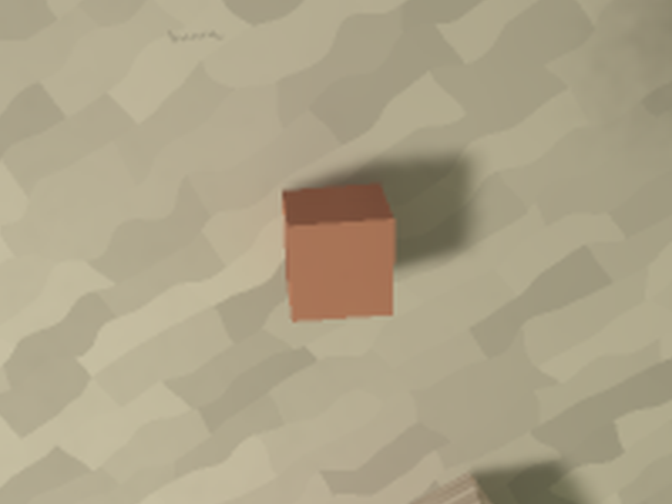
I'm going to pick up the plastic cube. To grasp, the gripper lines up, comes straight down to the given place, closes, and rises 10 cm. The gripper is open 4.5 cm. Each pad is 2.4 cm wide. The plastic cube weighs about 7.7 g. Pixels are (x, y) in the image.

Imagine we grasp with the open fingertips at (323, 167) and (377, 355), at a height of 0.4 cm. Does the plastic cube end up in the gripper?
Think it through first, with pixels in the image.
Way in: clear.
The fingers overlap it by 1.6 cm from their tips.
Width at the pads: 2.1 cm
Once gripped, the pads press on it head-on.
Weight: about 7.7 g
Center of mass: (336, 251), 0.2 cm horizontally from the middle of where it's gripped
The pads can hold that.
Answer: Yes.
